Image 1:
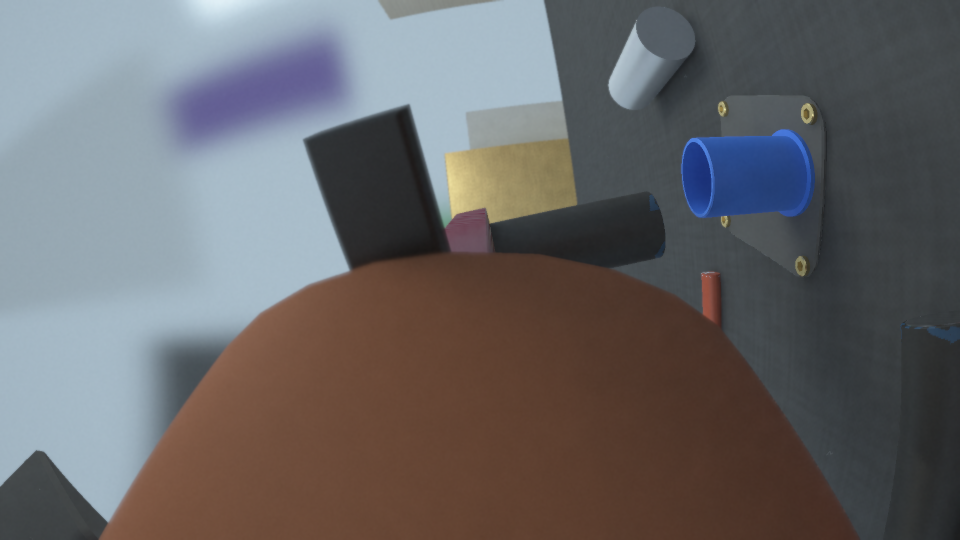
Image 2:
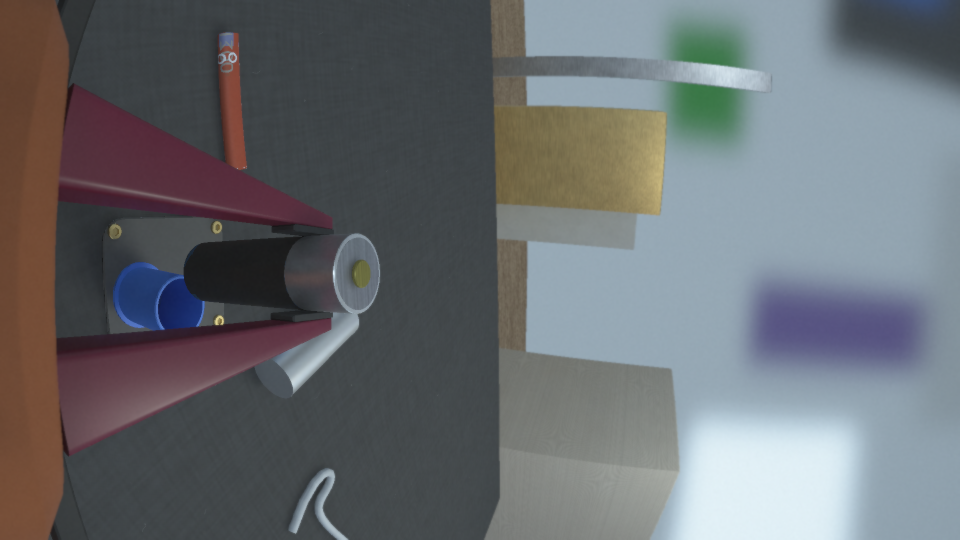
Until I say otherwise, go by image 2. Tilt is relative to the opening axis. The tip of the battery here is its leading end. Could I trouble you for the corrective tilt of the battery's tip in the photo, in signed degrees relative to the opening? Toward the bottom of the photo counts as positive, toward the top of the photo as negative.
-4.5°

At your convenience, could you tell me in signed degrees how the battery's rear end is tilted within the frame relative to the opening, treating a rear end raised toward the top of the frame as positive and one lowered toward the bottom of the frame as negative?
+4.5°

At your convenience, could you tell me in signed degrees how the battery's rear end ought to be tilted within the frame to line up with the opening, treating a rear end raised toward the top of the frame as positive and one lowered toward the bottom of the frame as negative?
-4.5°

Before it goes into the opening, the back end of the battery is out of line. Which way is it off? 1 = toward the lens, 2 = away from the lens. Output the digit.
1

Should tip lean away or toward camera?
toward

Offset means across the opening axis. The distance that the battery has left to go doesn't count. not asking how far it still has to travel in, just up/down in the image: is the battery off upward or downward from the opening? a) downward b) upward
b
